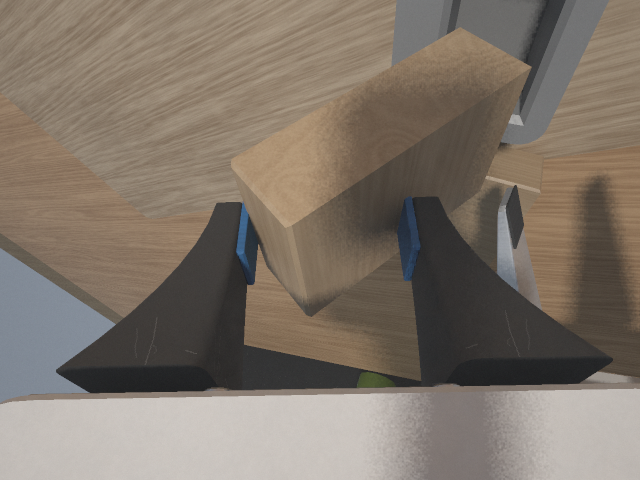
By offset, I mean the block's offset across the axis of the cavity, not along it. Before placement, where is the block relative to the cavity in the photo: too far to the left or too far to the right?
It's too far to the left.

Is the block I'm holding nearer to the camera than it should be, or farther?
It's farther than it should be.

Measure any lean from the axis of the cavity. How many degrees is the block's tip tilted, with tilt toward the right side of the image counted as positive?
33°

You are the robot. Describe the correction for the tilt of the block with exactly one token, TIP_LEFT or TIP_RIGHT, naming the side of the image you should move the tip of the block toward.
TIP_LEFT

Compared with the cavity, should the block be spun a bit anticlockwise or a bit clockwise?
anticlockwise

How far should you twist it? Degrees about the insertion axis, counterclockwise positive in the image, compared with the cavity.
+2

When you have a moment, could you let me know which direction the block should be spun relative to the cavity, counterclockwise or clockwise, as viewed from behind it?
Counterclockwise
